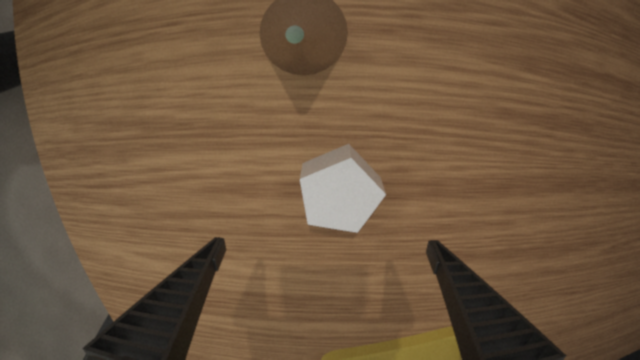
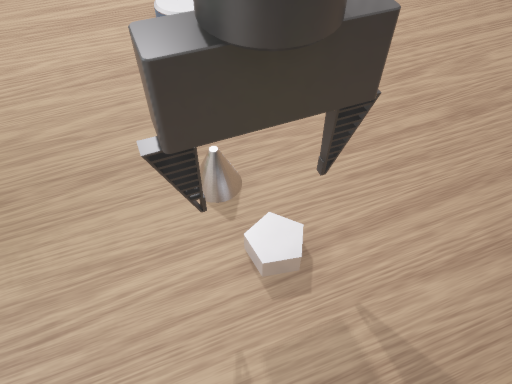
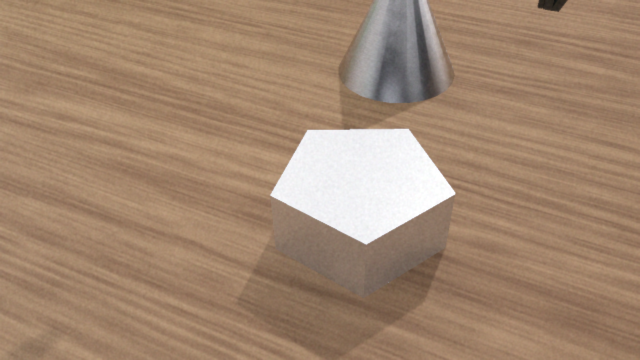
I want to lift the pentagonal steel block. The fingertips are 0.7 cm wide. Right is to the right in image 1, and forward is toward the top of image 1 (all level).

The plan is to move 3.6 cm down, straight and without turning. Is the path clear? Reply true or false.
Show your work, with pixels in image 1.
Path of the gripper's tip: [326, 247] to [326, 205]
Height above the table: 8.1 cm to 4.5 cm
Nothing is in the way.
Answer: true

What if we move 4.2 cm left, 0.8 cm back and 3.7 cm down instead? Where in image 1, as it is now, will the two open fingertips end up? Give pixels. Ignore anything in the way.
[179, 211] and [334, 215]

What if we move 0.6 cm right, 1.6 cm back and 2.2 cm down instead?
[251, 242] and [421, 244]

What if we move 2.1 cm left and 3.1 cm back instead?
[198, 285] and [374, 293]

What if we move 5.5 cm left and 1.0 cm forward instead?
[122, 220] and [306, 228]

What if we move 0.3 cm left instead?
[220, 243] and [421, 246]

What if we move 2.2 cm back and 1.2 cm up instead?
[227, 294] and [423, 297]

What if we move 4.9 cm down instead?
[248, 191] and [405, 193]
